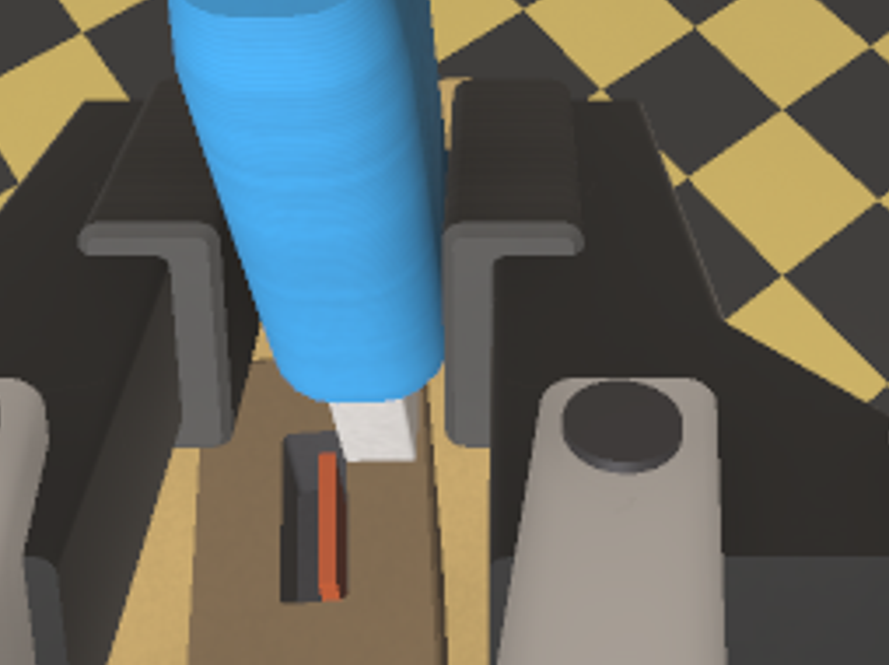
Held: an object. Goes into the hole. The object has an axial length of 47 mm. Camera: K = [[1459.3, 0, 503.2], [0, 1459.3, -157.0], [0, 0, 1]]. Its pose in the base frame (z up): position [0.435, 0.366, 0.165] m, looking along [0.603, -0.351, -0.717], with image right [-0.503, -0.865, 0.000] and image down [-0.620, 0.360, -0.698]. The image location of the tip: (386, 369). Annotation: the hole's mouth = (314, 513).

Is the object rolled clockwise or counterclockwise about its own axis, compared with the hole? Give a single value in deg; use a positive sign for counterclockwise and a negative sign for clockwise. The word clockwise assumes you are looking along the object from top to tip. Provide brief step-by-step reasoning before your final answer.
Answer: Across its tip, its midline runs from (351, 369) to (420, 368)
Matched to the hole, that would run from (351, 372) to (420, 365)
So it's rolled about 5° clockwise
Final answer: -5
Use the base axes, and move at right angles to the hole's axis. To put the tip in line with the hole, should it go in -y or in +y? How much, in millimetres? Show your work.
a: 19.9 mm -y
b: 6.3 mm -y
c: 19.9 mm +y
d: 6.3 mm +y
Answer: Move right ≈ -6.8 mm, along [-0.26, -0.96, 0.00]
Move away from the camera ≈ 0.8 mm, along [0.96, -0.26, 0.00]
y: -6.8 × -0.96 + 0.8 × -0.26 = 6.3 mm
Final answer: d
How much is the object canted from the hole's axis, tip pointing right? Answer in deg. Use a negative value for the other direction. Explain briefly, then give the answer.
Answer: Tip at (386, 369)
30 mm back along its center line: (331, 113)
If it were straight, that would be at (352, 109)
The difference has a component of 21.5 px left
At about 19.92 px/mm, that's 21.5 / 19.92 = 1.1 mm
Its top leans asin(1.1 / 30) = 2° that way, so its tip points right
Final answer: +2
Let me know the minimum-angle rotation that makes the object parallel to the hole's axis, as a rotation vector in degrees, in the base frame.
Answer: [2, -1, 0]
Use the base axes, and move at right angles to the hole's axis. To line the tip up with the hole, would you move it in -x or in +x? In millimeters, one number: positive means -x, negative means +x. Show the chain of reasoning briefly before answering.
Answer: Move right ≈ -6.8 mm, along [-0.26, -0.96, 0.00]
Move away from the camera ≈ 0.8 mm, along [0.96, -0.26, 0.00]
x: -6.8 × -0.26 + 0.8 × 0.96 = 2.5 mm
Final answer: -2.5
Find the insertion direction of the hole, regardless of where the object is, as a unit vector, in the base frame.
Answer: [0.00, 0.00, -1.00]
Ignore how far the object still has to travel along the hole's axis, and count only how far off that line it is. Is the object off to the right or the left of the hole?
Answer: It's off to the right.
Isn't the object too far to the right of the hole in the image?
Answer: Yes
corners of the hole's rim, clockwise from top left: (282, 434), (346, 429), (348, 598), (279, 605)
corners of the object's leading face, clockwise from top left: (358, 284), (423, 283), (416, 461), (344, 462)
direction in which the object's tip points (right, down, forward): [0.03, 0.69, 0.72]
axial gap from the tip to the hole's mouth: 22.9 mm
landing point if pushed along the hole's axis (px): (403, 500)
